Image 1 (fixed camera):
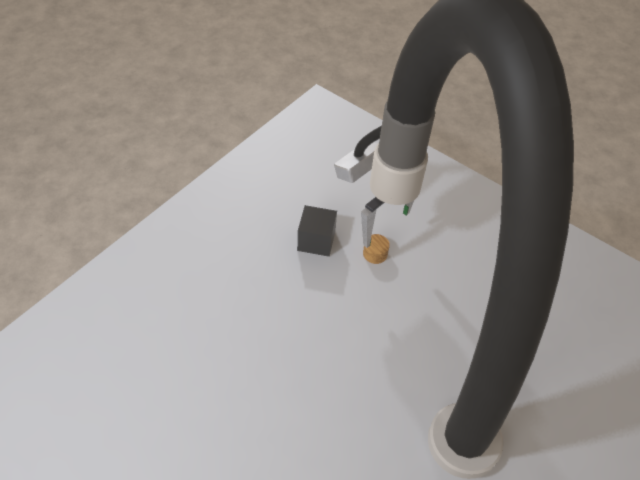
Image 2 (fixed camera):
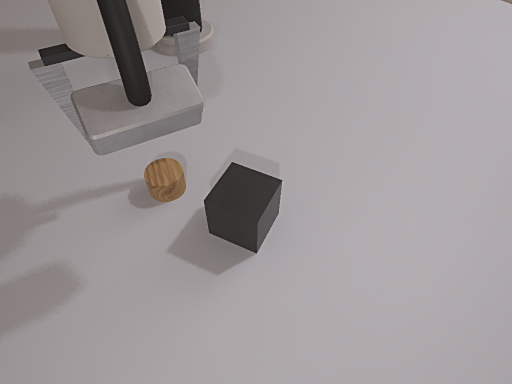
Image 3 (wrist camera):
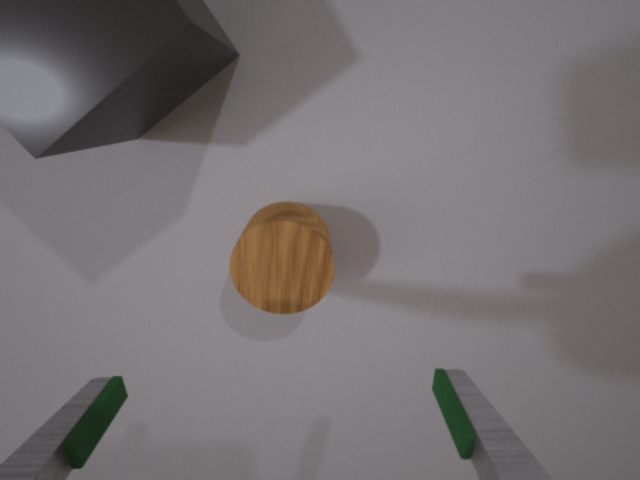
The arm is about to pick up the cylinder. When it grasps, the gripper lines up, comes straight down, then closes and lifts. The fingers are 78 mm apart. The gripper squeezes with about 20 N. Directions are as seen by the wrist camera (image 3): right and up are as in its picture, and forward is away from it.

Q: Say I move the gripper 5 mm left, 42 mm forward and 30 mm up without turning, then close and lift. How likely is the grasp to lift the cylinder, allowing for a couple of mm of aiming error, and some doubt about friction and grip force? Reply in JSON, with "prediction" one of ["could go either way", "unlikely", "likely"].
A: {"prediction": "likely"}

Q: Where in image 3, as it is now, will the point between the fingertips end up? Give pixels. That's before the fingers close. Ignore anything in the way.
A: [280, 256]

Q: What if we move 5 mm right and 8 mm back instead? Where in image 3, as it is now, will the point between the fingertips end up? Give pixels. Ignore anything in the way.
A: [296, 397]

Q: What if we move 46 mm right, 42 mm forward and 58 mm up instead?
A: [413, 181]
